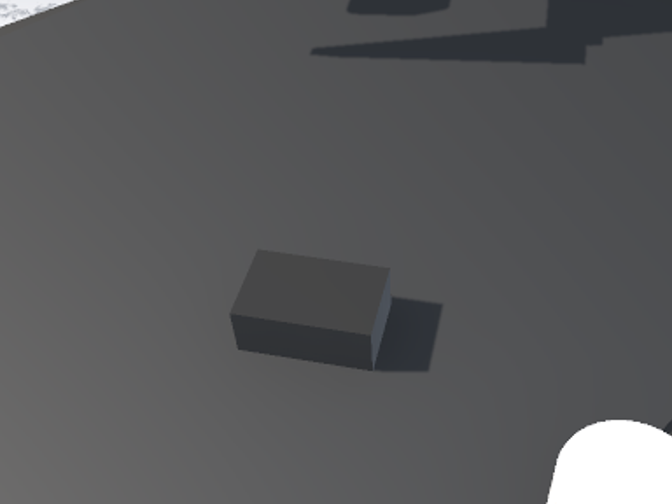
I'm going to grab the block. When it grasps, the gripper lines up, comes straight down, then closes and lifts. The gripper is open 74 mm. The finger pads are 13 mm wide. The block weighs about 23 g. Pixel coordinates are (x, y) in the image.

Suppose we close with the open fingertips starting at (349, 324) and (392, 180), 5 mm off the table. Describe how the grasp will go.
A finger hits the block on the way in.
